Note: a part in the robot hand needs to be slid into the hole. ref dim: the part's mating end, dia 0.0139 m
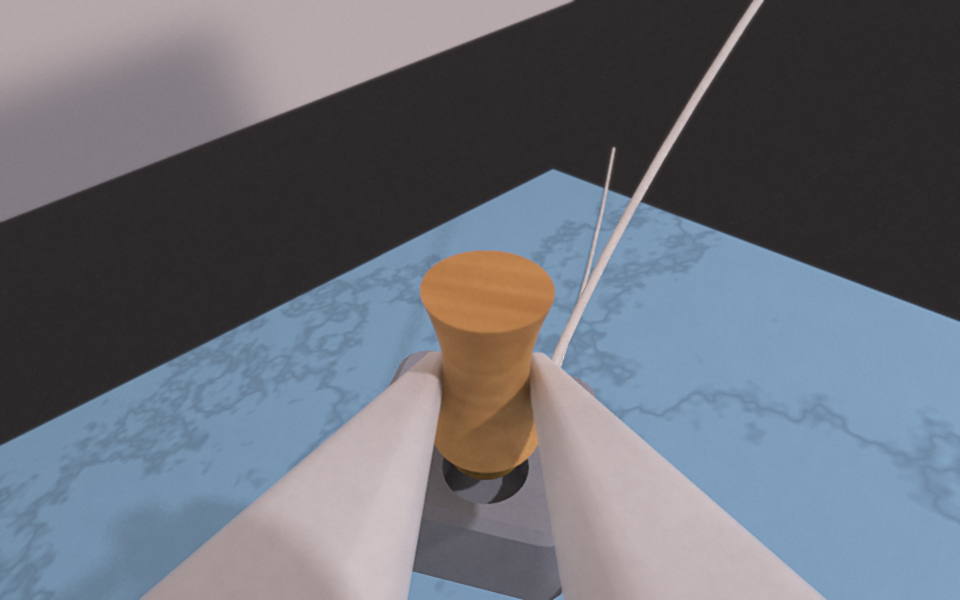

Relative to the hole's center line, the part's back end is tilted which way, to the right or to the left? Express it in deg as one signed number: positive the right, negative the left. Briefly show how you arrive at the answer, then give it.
Tip at (485,448)
30 mm back along its center line: (486,328)
If it were straight, that would be at (486,328)
The difference has a component of 0.0 px to the left
At about 6.54 px/mm, that's 0.0 / 6.54 = 0.0 mm
Its back end leans asin(0.0 / 30) = 0° that way
Answer: 0
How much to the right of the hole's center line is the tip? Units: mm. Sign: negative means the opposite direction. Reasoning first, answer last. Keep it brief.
Tip at (485,448), hole at (485,464)
Gap along the axis ≈ 1.7 mm
Pushed straight in, it lands at (485,454)
Its miss has a component of 0.3 px to the left
Scale that way ≈ 5.41 px/mm
Offset = 0.3 / 5.41 = 0.1 mm
Answer: -0.1
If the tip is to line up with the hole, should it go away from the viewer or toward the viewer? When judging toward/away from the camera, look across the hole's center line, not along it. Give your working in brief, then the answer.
Tip at (485,448), hole at (485,464)
Gap along the axis ≈ 1.7 mm
Pushed straight in, it lands at (485,454)
Its miss has a component of 10.4 px away from the viewer
Scale that way ≈ 4.59 px/mm
Offset = 10.4 / 4.59 = 2.3 mm
Answer: Toward
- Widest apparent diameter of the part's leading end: 71 px
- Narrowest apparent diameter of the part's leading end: 59 px
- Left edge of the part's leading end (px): (449,448)
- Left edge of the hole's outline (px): (442,464)
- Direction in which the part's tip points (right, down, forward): [-0.01, 0.78, 0.63]
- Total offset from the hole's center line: 2.3 mm
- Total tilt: 0°
